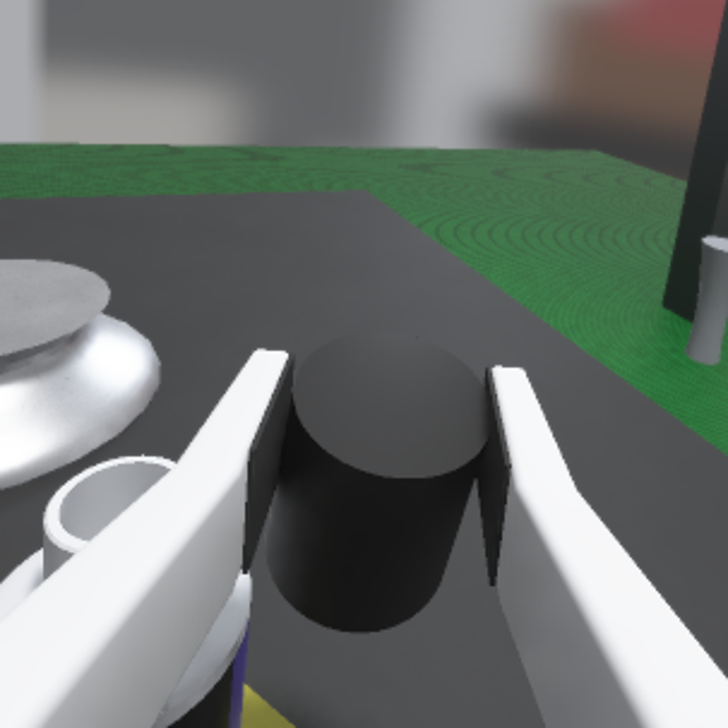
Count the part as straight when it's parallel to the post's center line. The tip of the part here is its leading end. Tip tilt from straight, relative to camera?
9.5° away from the camera.
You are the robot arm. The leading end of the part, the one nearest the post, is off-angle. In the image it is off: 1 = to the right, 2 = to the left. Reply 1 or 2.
2
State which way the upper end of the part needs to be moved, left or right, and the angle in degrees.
Left, 3.6 degrees
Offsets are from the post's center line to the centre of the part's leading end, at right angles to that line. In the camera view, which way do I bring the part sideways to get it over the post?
To the left
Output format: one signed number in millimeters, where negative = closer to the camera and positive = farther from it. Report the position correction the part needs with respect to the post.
16
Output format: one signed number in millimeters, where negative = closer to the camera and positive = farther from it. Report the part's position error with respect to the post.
-16
